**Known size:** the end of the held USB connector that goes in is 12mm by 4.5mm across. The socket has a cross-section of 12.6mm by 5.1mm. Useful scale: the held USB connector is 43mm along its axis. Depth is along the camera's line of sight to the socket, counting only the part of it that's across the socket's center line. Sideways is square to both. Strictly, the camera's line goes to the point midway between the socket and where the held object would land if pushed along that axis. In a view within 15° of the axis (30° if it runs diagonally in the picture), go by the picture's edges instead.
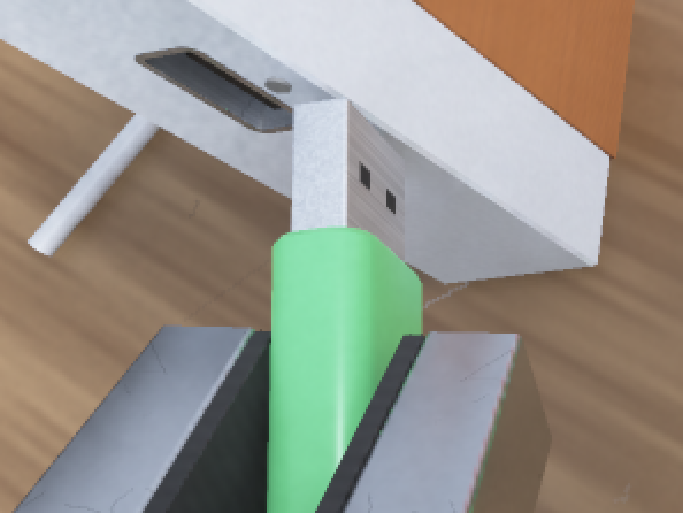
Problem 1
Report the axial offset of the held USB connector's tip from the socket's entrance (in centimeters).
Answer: 0.2

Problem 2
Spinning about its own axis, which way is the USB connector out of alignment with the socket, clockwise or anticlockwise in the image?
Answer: It's out clockwise.

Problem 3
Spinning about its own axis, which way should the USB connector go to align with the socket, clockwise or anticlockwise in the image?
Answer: It should go anticlockwise.

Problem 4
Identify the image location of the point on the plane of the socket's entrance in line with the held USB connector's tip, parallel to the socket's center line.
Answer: x=355, y=107

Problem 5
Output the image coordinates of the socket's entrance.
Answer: x=227, y=92

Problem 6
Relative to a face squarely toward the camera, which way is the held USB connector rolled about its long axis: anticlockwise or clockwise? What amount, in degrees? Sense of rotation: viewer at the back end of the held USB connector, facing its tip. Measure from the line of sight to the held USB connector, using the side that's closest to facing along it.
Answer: 23° anticlockwise

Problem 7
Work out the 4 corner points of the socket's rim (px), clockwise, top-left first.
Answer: x=141, y=59, x=191, y=50, x=307, y=122, x=260, y=129

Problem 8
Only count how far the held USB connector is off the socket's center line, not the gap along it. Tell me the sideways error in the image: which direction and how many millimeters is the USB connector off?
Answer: Right, 10 mm

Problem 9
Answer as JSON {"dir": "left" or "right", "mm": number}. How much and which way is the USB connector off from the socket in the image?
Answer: {"dir": "right", "mm": 10}

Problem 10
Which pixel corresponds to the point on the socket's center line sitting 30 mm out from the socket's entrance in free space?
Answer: x=154, y=429

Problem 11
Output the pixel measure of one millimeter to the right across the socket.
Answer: 13.6

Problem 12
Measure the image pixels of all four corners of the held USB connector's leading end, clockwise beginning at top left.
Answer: x=291, y=102, x=347, y=96, x=405, y=159, x=355, y=165

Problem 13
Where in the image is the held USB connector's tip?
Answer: x=351, y=132
